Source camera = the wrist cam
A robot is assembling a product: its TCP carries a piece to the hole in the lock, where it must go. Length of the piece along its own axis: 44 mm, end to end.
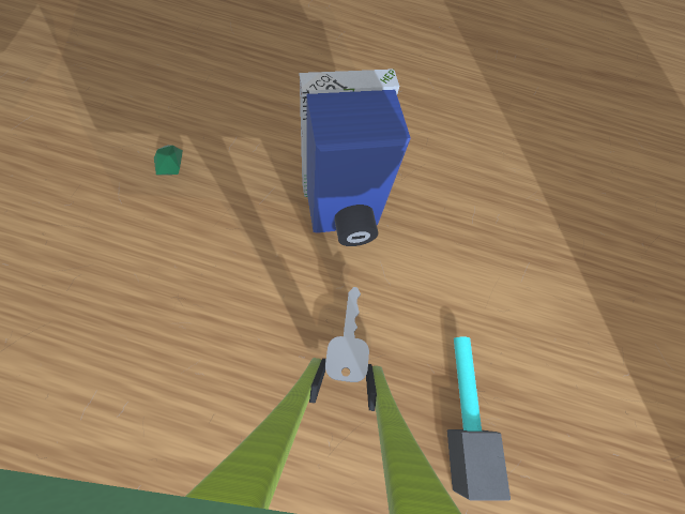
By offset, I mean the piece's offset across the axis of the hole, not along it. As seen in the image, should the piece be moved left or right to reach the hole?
Right
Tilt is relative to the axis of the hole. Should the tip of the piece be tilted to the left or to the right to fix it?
The tip should be tilted to the left.
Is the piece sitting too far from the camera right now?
Yes
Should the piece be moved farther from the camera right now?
No
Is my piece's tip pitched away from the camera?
Yes.
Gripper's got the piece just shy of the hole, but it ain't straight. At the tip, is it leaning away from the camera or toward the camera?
Away
